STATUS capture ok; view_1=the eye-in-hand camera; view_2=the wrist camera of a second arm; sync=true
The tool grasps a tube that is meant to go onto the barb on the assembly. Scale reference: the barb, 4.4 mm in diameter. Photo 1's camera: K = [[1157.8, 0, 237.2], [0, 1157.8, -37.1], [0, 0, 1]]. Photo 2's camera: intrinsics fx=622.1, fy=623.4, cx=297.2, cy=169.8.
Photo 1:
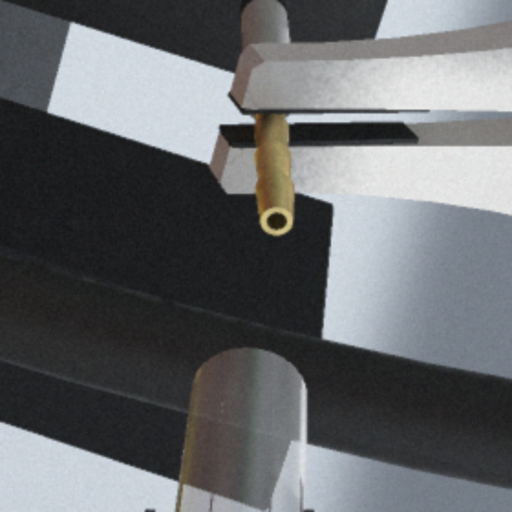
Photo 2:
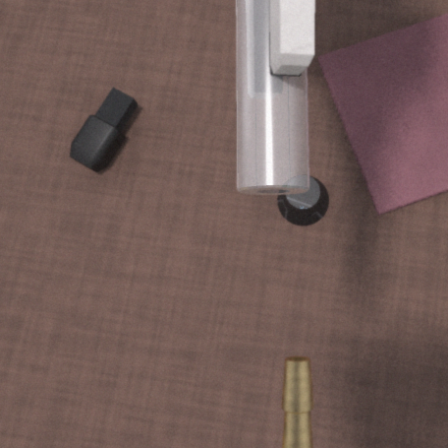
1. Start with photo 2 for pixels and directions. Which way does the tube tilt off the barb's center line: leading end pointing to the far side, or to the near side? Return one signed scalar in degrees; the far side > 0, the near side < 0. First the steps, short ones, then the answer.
Leading end at (273, 191)
10 mm back along its center line: (272, 120)
If it were straight, that would be at (273, 120)
The difference has a component of 0.7 px to the far side
At about 1.11 px/mm, that's 0.7 / 1.11 = 0.6 mm
Its back end leans asin(0.6 / 10) = 3° that way, so its leading end points to the near side
Final answer: -3
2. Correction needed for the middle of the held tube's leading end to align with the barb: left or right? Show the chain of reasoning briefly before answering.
Leading end at (273, 191), barb at (297, 358)
Gap along the axis ≈ 22.2 mm
Pushed straight on, it lands at (272, 354)
Its miss has a component of 24.7 px left
Scale that way ≈ 7.44 px/mm
Offset = 24.7 / 7.44 = 3.3 mm
Final answer: Right
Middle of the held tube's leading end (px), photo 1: (249, 391)
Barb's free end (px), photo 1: (276, 221)
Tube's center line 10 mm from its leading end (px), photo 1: (242, 480)
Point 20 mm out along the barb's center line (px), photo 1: (284, 349)
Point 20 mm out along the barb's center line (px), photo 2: (297, 207)
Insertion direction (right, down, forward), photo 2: [0.00, 1.00, -0.07]
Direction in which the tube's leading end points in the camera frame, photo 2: [0.02, 0.99, -0.14]
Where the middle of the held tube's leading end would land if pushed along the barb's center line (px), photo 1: (246, 242)
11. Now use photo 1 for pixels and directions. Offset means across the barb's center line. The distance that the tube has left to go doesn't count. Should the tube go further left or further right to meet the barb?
right
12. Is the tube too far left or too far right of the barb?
left
